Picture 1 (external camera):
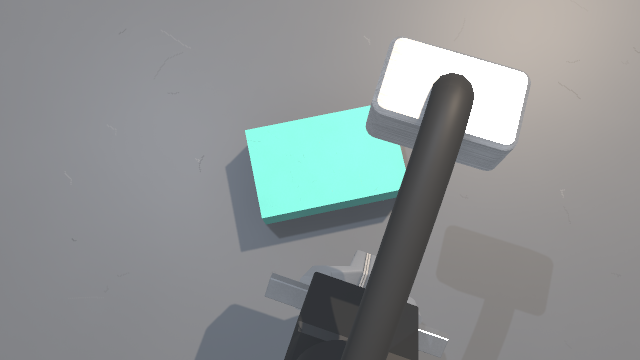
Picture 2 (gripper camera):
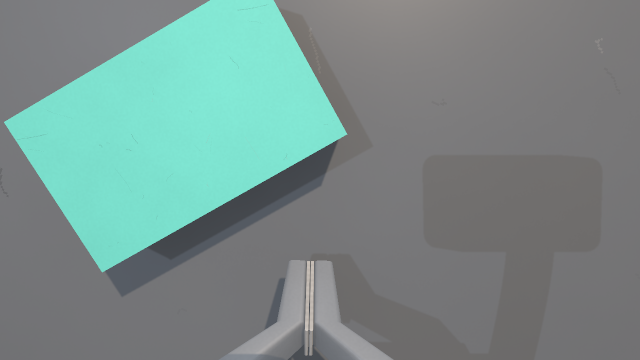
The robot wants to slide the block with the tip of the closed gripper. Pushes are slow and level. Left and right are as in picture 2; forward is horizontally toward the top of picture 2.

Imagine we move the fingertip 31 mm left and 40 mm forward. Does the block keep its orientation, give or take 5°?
Yes

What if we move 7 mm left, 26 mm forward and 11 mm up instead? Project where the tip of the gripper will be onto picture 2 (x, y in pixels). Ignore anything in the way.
[284, 201]

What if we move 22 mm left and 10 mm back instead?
[243, 303]
